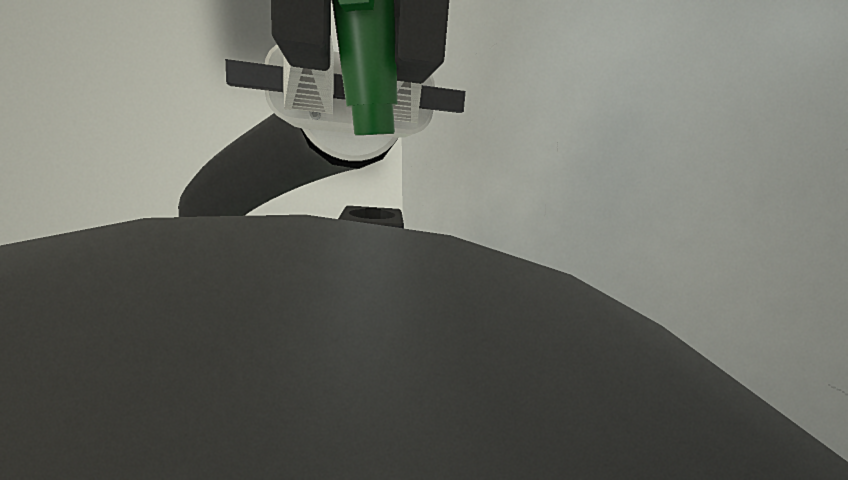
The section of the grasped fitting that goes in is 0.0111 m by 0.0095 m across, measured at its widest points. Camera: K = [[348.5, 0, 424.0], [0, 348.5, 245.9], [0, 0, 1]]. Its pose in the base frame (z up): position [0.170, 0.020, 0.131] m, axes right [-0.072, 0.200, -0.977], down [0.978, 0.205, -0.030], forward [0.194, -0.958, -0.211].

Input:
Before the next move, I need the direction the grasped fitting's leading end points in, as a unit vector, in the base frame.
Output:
[0.99, -0.09, -0.14]
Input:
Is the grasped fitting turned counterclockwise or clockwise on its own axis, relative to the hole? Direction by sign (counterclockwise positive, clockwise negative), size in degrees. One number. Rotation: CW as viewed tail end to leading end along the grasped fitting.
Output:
-8.9
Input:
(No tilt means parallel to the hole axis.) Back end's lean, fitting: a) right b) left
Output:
b
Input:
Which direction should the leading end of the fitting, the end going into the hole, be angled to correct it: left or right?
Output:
left
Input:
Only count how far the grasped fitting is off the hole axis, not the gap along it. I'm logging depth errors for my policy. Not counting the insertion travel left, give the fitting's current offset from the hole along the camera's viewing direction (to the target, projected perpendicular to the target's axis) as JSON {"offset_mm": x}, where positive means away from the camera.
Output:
{"offset_mm": 5.8}
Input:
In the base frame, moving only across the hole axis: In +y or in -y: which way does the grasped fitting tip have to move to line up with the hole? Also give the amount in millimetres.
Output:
+y, 5.8 mm
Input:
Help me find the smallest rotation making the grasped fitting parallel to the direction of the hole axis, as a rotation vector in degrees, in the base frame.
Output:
[-1, -8, 0]
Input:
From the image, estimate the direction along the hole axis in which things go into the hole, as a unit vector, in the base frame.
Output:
[1.00, -0.10, -0.01]
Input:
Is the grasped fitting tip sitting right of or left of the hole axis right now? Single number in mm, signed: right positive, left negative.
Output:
-0.2
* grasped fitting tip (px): (374, 134)
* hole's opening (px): (372, 213)
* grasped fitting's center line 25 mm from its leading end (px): (364, 11)
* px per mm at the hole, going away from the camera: 0.9
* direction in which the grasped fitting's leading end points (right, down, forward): [0.05, 0.95, 0.31]
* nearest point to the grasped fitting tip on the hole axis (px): (375, 134)
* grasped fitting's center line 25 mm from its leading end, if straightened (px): (379, 12)
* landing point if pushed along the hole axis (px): (371, 208)
